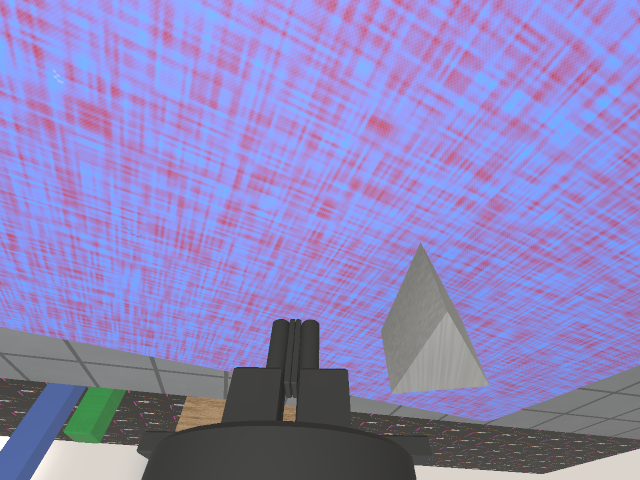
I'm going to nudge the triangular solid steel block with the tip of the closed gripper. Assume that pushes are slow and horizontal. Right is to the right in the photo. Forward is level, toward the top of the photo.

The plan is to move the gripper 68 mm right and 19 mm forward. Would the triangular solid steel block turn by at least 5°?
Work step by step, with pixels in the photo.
The push goes from [296, 327] to [455, 304].
In the photo, it goes mostly right.
The center of mass is at [430, 333].
The push's line passes above the center of mass.
Pushing right, above the center of mass, turns it clockwise.
Answer: Yes.

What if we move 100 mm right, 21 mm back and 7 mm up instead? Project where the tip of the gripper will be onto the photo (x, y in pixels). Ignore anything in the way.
[500, 365]

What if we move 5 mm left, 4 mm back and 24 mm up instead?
[280, 385]

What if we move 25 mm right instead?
[350, 328]
